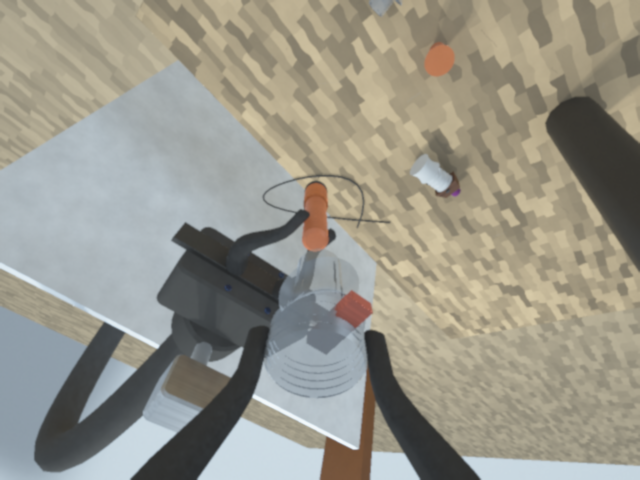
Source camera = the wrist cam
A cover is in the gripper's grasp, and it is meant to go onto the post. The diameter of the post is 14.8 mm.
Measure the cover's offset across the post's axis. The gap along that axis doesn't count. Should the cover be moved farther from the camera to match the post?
No
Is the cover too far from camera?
Yes
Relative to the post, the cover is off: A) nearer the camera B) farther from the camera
B
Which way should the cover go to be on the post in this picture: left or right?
left
